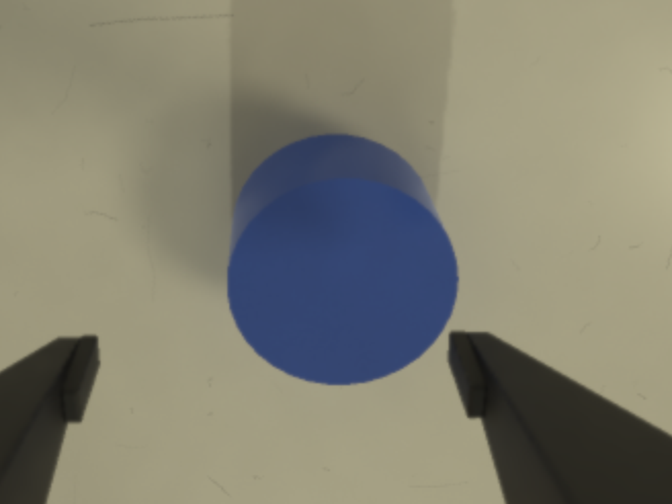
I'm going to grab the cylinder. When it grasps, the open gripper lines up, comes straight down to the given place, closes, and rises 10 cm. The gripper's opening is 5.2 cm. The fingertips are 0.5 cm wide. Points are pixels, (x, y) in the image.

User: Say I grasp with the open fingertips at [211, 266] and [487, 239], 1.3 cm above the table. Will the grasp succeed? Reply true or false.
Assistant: true
